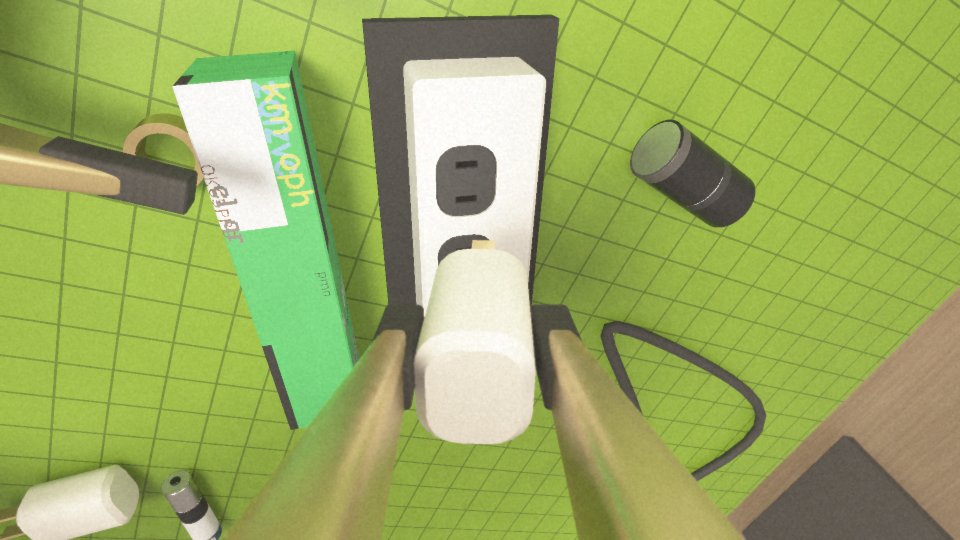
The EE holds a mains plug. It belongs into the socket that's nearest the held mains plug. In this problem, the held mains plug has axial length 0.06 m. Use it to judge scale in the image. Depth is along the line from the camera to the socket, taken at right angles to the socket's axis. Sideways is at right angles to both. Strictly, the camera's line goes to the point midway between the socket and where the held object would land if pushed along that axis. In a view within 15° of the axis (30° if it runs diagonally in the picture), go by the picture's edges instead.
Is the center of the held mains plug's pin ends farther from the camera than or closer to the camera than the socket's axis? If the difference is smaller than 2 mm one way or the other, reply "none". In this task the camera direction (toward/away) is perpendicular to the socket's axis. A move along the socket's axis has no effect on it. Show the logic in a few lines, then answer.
Leading end at (483, 262), socket at (466, 182)
Gap along the axis ≈ 38.1 mm
Pushed straight in, it lands at (457, 203)
Its miss has a component of 15.6 px farther from the camera
Scale that way ≈ 2.59 px/mm
Offset = 15.6 / 2.59 = 6.0 mm
Answer: Farther
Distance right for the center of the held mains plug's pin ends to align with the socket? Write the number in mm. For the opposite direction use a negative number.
5.8
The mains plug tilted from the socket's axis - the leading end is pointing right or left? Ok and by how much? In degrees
Right, 11 degrees
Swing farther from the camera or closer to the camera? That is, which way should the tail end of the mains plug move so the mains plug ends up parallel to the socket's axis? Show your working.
Leading end at (483, 262)
50 mm back along its center line: (475, 367)
If it were straight, that would be at (537, 386)
The difference has a component of 34.9 px closer to the camera
At about 3.26 px/mm, that's 34.9 / 3.26 = 10.7 mm
Its tail end leans asin(10.7 / 50) = 12° that way, so its leading end points farther from the camera
Answer: Farther
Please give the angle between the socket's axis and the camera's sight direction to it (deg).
27 degrees
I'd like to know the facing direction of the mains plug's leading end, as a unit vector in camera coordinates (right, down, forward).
[0.05, -0.46, 0.89]
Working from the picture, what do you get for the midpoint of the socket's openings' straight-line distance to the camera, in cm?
18.5 cm
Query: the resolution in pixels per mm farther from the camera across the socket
2.6
